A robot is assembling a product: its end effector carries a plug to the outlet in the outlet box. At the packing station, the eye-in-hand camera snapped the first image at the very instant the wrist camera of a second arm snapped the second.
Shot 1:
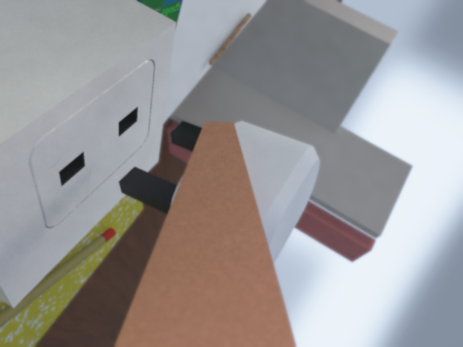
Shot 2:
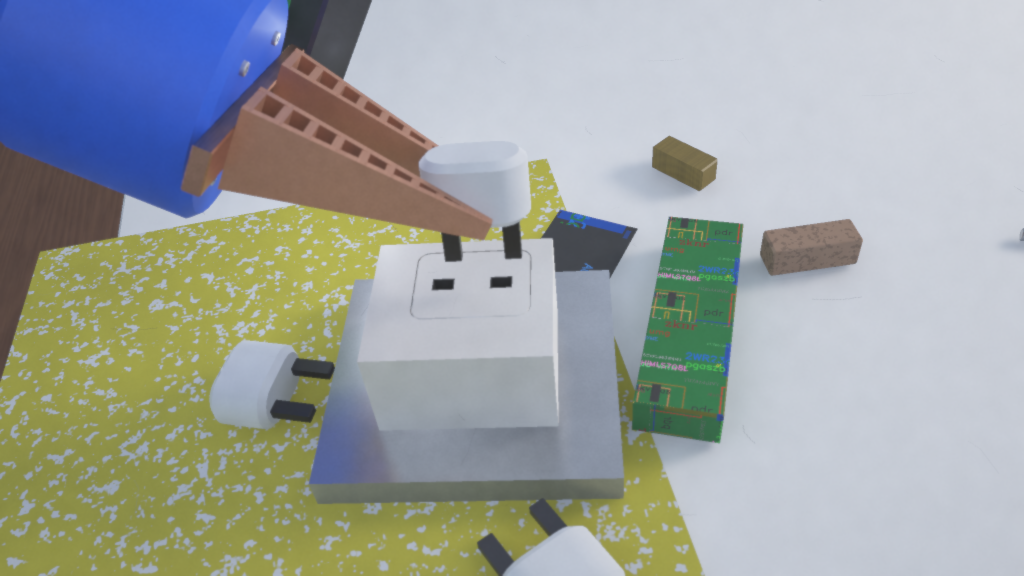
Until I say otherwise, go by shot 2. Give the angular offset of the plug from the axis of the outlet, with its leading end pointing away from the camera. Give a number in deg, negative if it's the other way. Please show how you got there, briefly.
Leading end at (483, 258)
30 mm back along its center line: (475, 183)
If it were straight, that would be at (474, 194)
The difference has a component of 12.6 px away from the camera
At about 1.79 px/mm, that's 12.6 / 1.79 = 7.0 mm
Its rear end leans asin(7.0 / 30) = 13° that way, so its leading end points toward the camera
So: -13
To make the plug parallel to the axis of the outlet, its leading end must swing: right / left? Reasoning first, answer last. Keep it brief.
Leading end at (483, 258)
30 mm back along its center line: (475, 183)
If it were straight, that would be at (474, 194)
The difference has a component of 2.7 px right
At about 2.9 px/mm, that's 2.7 / 2.9 = 0.9 mm
Its rear end leans asin(0.9 / 30) = 2° that way, so its leading end points left
So: Right
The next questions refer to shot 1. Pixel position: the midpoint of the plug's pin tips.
(152, 153)
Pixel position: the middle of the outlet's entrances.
(102, 143)
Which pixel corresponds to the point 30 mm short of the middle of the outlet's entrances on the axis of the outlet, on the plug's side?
(195, 201)
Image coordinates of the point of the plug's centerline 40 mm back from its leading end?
(287, 210)
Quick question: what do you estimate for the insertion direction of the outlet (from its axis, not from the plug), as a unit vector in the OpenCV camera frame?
[-0.85, -0.51, 0.15]
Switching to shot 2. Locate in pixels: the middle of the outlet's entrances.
(472, 283)
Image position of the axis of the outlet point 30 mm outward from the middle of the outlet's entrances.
(462, 222)
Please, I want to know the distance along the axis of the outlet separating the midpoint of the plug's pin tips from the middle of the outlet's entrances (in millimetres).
12.3 mm
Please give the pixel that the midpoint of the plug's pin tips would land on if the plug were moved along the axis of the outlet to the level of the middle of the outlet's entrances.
(487, 282)
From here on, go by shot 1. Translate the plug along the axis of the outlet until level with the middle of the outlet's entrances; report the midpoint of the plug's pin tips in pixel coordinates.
(116, 131)
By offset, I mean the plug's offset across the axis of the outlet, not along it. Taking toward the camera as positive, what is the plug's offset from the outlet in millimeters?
-3.1 mm
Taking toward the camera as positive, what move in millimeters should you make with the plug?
3.1 mm
